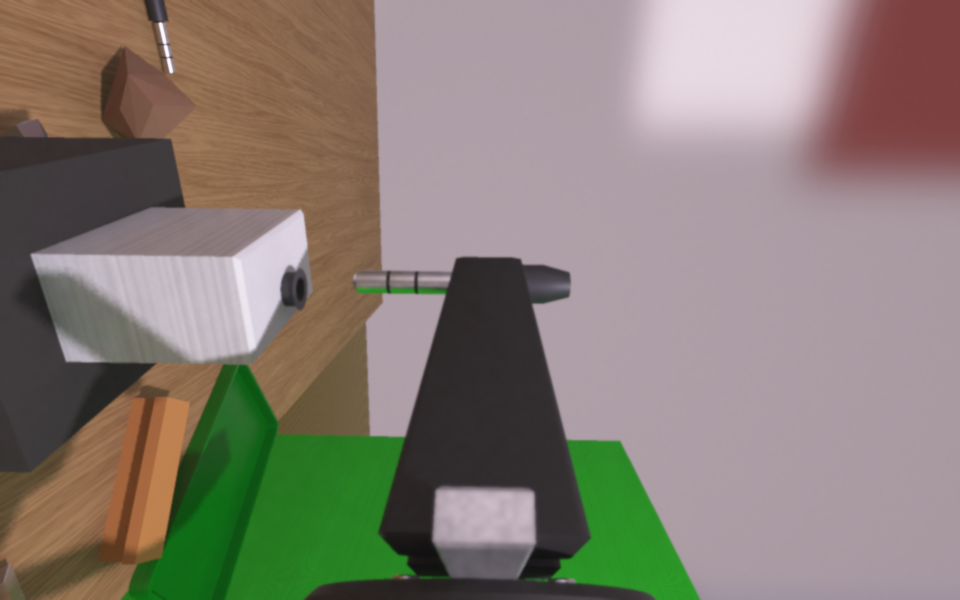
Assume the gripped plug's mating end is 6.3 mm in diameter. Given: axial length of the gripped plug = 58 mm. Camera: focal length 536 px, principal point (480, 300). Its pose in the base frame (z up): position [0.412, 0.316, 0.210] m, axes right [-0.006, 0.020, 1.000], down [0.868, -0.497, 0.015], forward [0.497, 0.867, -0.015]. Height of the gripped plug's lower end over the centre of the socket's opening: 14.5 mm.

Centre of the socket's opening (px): (300, 289)
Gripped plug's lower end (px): (355, 281)
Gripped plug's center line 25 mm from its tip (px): (446, 282)
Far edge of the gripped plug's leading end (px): (357, 281)
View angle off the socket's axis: 71°
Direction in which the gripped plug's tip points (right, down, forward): [-1.00, -0.02, 0.01]
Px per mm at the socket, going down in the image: 3.7
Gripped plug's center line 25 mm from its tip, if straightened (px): (446, 282)
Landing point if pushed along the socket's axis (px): (302, 280)
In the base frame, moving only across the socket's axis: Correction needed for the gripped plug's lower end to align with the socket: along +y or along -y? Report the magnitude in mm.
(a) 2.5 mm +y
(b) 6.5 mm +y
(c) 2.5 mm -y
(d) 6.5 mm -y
c
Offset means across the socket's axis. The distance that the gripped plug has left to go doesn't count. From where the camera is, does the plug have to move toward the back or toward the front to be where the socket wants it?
front
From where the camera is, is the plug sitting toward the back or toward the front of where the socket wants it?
back
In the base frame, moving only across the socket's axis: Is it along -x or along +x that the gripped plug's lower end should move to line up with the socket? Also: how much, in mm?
1.3 mm +x
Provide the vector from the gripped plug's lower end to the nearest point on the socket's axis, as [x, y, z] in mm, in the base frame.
[1.3, -2.5, 0.0]
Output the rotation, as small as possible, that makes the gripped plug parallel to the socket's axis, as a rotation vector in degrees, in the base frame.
[0, 0, 0]
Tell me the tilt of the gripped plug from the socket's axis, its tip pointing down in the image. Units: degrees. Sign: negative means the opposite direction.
0
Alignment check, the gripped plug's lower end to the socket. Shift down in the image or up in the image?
Down
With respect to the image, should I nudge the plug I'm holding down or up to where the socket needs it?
down
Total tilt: 0°
